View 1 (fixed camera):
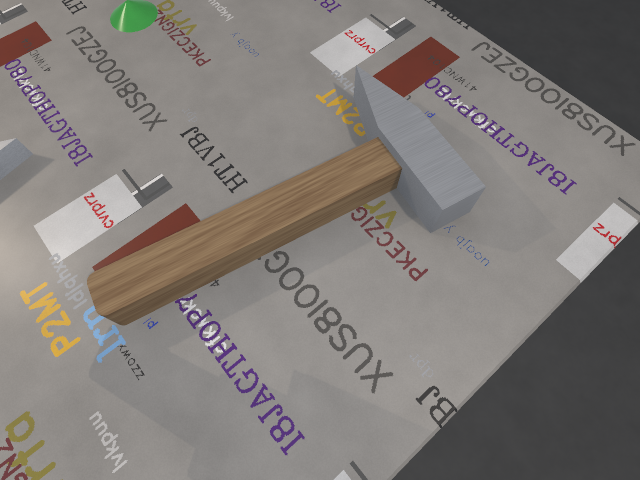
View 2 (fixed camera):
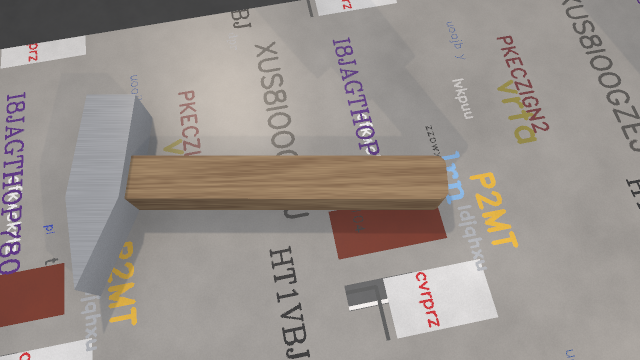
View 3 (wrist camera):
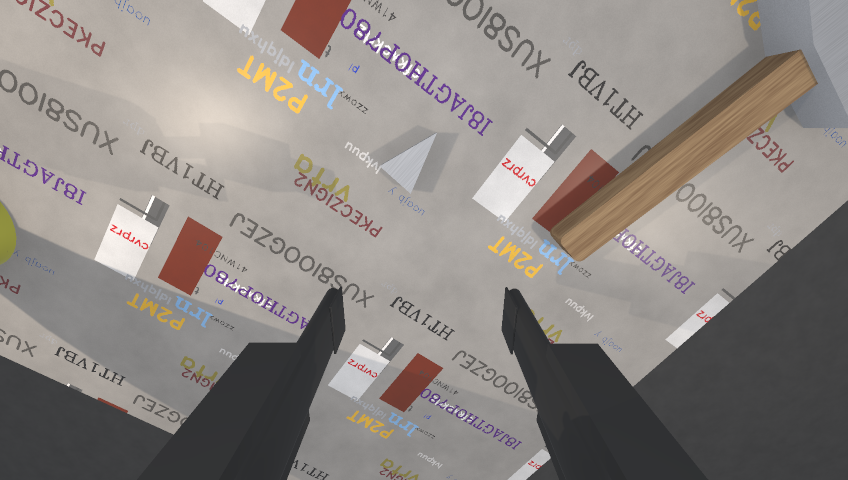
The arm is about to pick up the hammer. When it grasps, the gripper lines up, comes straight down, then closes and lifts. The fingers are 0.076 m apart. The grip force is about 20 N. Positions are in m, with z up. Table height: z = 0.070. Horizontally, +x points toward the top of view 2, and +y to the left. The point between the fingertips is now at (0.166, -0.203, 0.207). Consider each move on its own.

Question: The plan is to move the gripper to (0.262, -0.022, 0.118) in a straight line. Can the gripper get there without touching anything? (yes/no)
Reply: yes

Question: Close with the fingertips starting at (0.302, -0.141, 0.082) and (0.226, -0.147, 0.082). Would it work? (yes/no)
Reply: no
